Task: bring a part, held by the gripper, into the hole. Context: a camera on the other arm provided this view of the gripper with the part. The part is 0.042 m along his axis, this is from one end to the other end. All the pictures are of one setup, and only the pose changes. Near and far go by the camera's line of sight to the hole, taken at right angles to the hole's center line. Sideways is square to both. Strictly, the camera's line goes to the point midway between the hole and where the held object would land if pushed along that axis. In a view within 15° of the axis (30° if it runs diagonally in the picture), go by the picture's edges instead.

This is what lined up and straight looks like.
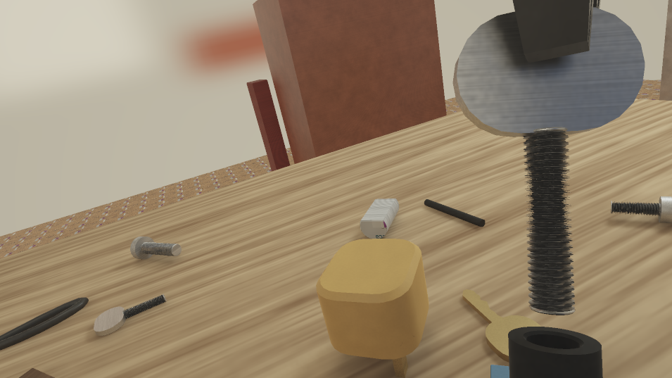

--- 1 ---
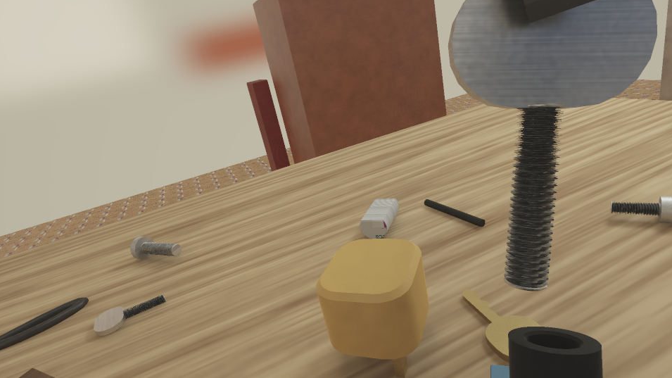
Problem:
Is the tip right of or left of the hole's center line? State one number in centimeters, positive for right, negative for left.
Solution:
-0.33

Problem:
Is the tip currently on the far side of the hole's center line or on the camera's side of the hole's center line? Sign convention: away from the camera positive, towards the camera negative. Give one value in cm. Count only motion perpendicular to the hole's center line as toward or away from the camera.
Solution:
0.01

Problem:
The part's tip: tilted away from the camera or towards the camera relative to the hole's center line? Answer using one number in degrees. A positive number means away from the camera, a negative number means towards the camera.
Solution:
9
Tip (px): (525, 283)

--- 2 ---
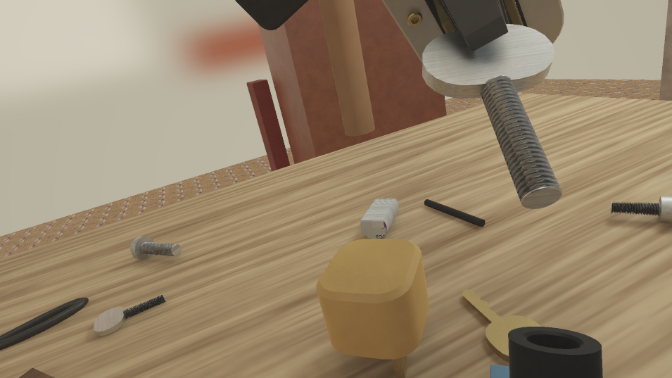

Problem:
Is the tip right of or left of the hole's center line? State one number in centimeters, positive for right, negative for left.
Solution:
-0.07

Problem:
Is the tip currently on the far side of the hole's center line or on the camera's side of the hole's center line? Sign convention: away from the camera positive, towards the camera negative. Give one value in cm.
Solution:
0.32

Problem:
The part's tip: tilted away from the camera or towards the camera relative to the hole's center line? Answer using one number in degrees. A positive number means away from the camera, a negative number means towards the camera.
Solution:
-30
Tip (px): (541, 199)

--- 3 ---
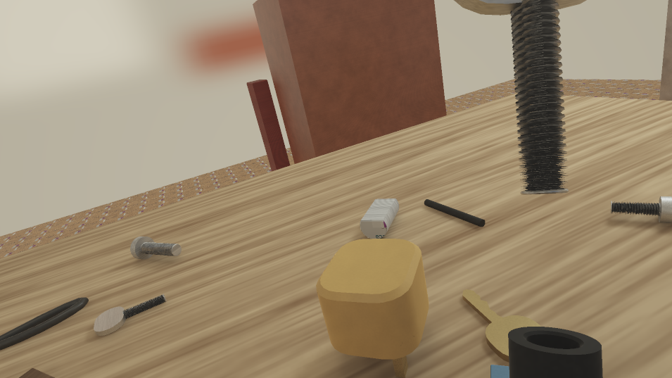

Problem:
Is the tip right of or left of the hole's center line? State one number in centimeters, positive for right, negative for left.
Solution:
-0.04

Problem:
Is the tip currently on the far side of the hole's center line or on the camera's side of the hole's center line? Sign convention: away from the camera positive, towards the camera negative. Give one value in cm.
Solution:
-0.44

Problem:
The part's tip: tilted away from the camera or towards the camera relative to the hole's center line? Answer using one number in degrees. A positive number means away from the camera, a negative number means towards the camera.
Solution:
1
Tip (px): (544, 193)

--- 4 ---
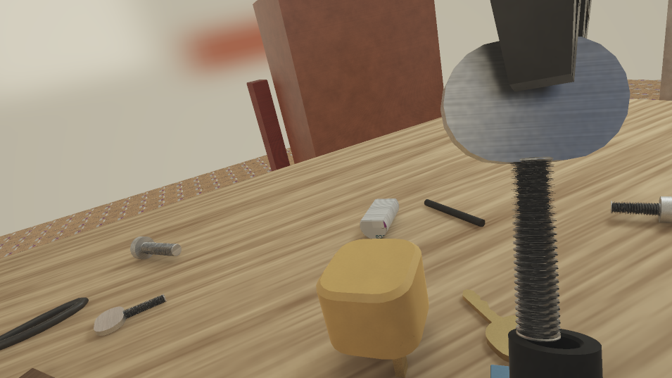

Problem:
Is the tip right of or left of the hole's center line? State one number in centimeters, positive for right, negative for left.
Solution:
-0.18

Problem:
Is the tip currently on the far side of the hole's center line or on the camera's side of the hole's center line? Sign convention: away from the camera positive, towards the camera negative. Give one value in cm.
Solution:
0.01

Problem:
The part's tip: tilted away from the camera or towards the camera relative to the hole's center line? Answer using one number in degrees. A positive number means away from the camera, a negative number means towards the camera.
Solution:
1
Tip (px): (537, 335)

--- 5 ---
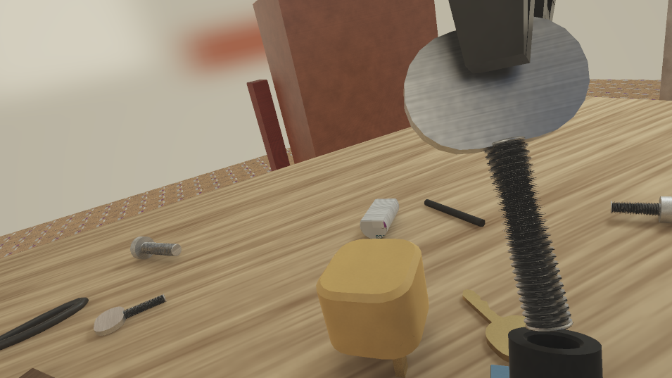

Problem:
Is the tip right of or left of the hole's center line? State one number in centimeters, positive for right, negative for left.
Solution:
-0.04

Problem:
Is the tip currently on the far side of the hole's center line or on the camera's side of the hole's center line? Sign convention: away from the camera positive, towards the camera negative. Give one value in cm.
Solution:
-0.40

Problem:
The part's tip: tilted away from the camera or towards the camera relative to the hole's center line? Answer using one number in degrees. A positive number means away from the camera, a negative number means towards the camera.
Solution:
0
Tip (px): (548, 325)

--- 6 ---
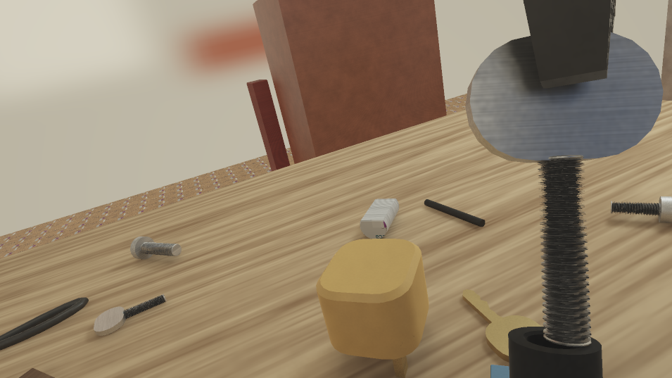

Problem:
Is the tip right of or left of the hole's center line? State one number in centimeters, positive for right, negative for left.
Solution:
0.18

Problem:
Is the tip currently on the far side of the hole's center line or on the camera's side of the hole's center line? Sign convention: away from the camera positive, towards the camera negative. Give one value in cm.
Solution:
-0.02

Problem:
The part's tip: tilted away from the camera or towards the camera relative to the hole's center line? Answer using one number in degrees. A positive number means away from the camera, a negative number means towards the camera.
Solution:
0
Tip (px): (566, 340)

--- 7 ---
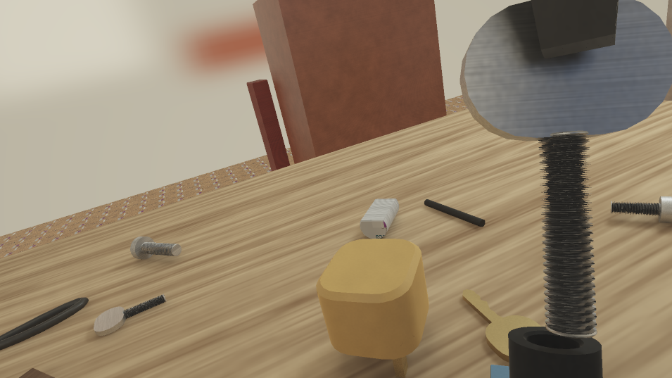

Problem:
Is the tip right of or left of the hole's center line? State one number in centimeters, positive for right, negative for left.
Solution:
0.22

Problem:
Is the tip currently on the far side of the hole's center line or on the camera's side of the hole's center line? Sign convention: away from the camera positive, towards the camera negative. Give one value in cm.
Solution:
-0.43

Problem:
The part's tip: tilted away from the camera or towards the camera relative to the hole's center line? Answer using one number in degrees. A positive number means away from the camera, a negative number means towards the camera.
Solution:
2
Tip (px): (570, 330)
